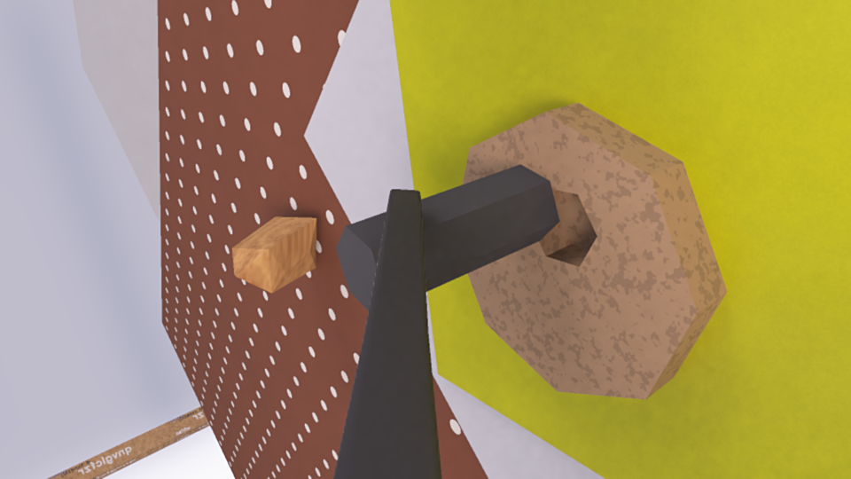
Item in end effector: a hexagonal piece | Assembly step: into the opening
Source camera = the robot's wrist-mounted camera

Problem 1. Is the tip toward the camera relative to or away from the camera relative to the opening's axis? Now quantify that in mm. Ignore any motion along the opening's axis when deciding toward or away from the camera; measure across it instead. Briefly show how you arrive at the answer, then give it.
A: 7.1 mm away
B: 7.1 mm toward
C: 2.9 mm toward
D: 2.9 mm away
Tip at (530,203), opening at (560,226)
Gap along the axis ≈ 0.7 mm
Pushed straight in, it lands at (531,202)
Its miss has a component of 16.7 px away from the camera
Scale that way ≈ 2.35 px/mm
Offset = 16.7 / 2.35 = 7.1 mm
So: A
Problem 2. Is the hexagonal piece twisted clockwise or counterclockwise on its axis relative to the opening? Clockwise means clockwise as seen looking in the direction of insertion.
clockwise
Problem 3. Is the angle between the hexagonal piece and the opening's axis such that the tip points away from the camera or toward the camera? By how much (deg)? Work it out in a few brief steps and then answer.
If it were straight, the hexagonal piece would be seen about 47° from end-on
It's seen about 49° from end-on
Its rear end leans 49 - 47 = 2° away from the camera, so its tip points toward the camera
So: toward, 2°
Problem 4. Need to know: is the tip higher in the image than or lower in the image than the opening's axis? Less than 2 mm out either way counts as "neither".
higher
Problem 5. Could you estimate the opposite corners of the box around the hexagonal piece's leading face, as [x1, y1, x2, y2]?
[504, 166, 558, 238]
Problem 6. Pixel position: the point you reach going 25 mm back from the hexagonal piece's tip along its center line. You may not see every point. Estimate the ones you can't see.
(467,228)
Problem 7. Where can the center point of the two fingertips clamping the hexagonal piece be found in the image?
(402,246)
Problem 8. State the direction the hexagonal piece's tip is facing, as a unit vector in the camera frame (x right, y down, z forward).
[0.81, -0.32, 0.50]
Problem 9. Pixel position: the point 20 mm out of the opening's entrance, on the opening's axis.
(513,248)
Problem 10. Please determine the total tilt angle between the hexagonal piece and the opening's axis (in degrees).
3°
